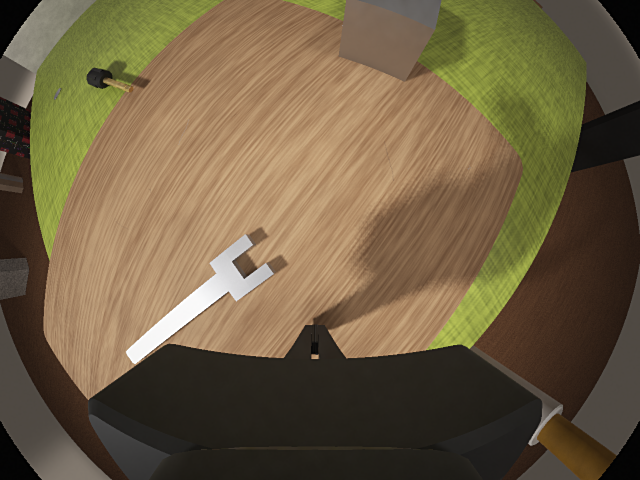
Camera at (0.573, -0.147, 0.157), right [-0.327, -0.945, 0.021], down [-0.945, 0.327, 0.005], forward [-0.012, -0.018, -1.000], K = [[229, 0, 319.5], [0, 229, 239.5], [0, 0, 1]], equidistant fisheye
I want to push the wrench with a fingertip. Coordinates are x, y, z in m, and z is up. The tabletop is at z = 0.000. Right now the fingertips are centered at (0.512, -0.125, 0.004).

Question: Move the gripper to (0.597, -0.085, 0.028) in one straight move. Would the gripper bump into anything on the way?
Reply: No
